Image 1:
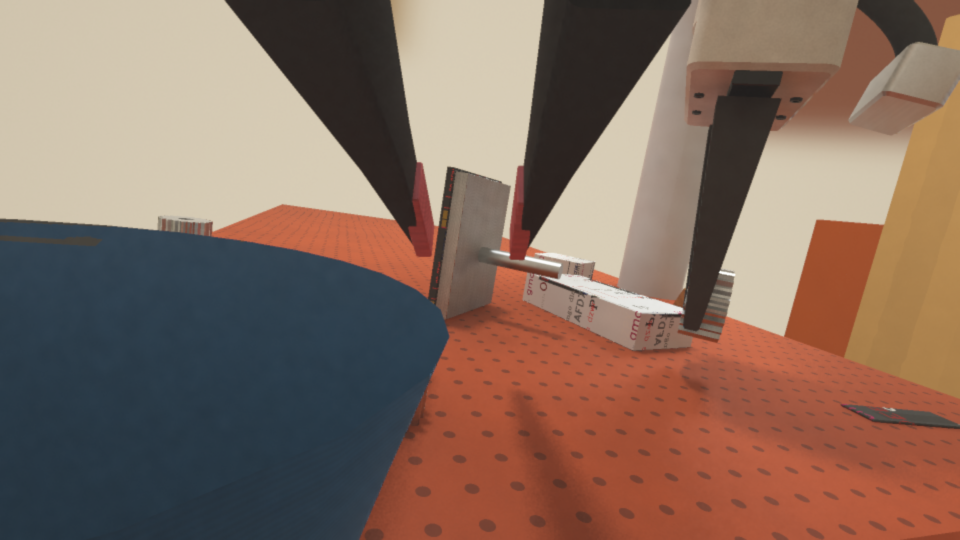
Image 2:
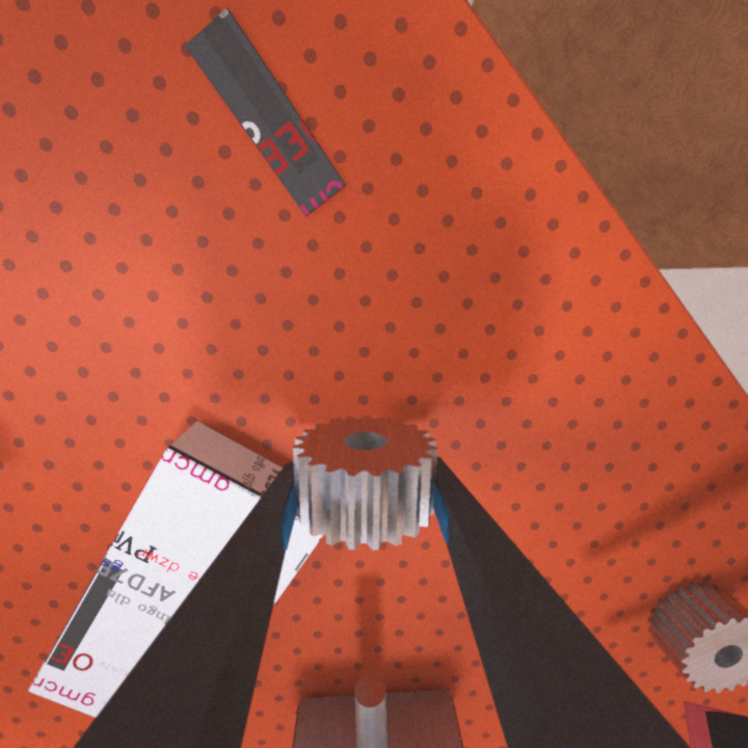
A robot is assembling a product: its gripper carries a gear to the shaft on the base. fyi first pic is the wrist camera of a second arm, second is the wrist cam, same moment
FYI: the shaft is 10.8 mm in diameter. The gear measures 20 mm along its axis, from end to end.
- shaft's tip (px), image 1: (560, 271)
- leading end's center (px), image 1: (685, 298)
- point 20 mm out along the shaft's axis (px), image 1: (592, 278)
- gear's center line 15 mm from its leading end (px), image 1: (714, 304)
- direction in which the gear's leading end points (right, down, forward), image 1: [-0.88, -0.21, 0.43]
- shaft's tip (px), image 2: (370, 690)
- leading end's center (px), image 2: (365, 503)
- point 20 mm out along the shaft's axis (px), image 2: (368, 644)
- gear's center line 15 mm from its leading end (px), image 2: (365, 457)
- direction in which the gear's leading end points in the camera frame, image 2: [-0.01, 0.97, 0.24]
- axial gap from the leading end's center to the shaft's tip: 73.1 mm
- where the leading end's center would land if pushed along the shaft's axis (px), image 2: (371, 690)
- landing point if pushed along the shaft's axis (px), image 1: (560, 271)
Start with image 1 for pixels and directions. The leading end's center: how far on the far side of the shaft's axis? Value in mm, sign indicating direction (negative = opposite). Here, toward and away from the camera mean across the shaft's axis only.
-0.5
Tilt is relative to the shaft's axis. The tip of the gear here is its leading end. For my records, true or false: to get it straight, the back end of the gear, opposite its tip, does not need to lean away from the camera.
False
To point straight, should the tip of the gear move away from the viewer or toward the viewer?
toward
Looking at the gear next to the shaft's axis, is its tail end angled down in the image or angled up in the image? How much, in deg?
0°
